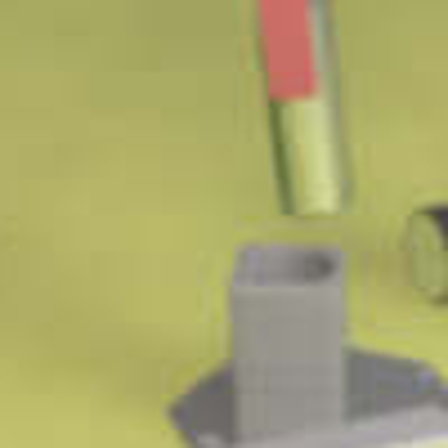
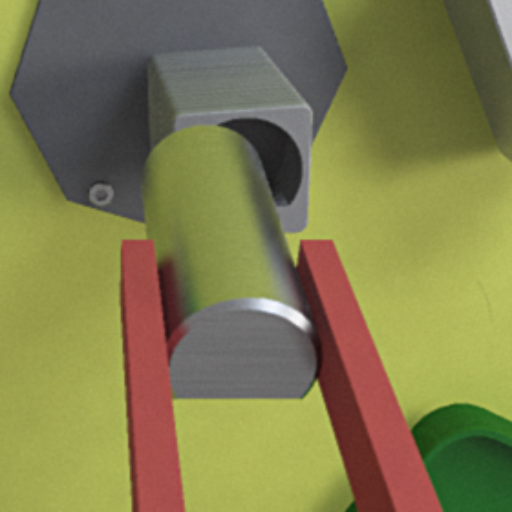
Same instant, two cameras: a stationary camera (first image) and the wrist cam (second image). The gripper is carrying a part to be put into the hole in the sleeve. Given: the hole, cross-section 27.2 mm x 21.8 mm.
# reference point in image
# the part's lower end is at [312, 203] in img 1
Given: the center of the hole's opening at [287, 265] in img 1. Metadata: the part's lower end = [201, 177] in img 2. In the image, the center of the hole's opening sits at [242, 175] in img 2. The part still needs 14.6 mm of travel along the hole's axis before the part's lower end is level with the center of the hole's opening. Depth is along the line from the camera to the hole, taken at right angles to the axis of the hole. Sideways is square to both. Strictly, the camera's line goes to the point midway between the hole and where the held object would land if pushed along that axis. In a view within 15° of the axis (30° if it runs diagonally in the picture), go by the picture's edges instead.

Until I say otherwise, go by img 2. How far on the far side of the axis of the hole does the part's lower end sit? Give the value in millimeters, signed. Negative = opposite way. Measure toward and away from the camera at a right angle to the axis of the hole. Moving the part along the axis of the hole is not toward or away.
-10

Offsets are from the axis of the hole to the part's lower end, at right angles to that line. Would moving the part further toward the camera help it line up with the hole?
No

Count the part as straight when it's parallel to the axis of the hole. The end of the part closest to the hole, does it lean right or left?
It leans right.

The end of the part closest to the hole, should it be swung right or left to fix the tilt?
It should be swung left.

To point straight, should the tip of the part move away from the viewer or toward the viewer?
away

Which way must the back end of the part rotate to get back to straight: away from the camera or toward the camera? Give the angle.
Toward the camera, 4°

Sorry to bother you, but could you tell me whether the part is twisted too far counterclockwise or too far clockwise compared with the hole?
Clockwise

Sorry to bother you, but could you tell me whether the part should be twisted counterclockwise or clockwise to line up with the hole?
Counterclockwise
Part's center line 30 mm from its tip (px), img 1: [299, 104]
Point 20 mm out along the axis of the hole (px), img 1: [285, 201]
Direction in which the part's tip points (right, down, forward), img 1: [0.05, 0.92, 0.38]
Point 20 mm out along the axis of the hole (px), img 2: [261, 212]
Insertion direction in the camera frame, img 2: [-0.05, -0.45, 0.89]
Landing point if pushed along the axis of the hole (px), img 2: [190, 152]
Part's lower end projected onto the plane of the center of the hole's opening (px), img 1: [313, 250]

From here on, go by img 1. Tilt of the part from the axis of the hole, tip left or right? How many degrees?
Right, 5°

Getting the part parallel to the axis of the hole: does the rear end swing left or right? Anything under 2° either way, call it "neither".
Right

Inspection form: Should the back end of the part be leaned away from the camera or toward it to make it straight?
The back end should be leaned 4° toward the camera.

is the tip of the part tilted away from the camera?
no
